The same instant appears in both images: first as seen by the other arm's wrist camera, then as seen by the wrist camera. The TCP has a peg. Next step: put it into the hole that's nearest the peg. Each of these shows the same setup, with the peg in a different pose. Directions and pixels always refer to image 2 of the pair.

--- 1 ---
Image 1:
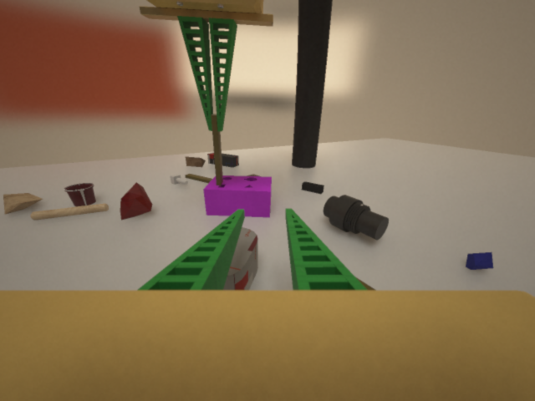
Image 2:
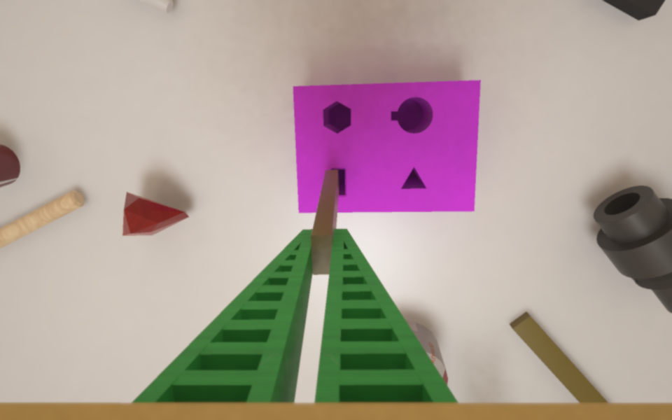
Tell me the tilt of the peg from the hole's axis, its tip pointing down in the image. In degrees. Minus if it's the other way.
-5.0
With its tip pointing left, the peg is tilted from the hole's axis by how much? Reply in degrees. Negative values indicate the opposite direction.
2.3
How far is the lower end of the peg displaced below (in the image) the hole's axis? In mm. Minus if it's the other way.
-0.2
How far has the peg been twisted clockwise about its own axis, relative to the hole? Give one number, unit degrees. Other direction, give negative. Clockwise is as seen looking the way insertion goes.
0.0
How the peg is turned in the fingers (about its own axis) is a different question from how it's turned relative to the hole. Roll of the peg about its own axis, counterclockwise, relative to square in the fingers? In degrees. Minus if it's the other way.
0.0
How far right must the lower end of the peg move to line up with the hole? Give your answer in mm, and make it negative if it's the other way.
3.0
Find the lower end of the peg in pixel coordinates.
(332, 182)
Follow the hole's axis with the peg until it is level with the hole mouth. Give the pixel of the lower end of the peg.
(332, 181)
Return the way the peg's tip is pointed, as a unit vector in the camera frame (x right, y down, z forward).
[0.04, -0.31, 0.95]

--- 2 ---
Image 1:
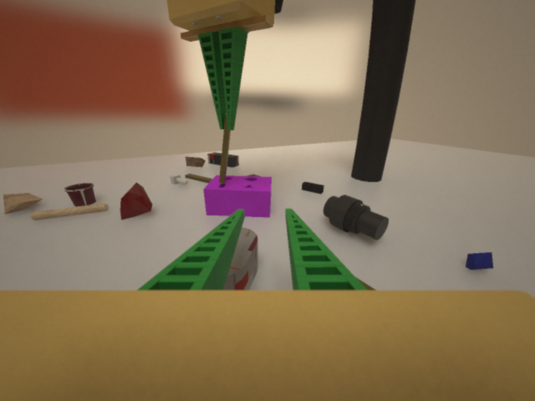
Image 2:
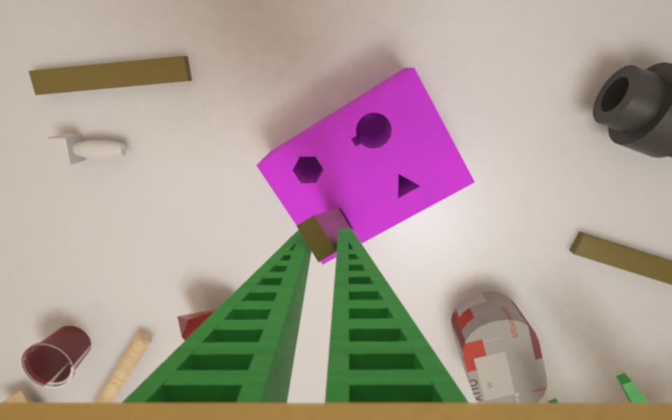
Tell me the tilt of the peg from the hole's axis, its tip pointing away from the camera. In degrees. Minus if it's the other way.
15.9
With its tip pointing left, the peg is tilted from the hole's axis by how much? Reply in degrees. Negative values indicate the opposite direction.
-4.2
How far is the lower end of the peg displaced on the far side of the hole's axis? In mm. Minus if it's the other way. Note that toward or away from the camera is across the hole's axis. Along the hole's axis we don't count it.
-1.4
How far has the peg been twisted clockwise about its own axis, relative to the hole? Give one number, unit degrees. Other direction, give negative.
-1.0
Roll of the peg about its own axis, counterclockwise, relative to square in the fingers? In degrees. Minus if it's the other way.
30.0
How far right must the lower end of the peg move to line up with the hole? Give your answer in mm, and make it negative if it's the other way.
0.8
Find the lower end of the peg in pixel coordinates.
(339, 222)
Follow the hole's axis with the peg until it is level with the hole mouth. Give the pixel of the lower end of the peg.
(339, 219)
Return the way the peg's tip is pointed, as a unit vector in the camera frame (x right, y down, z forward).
[0.10, -0.03, 0.99]
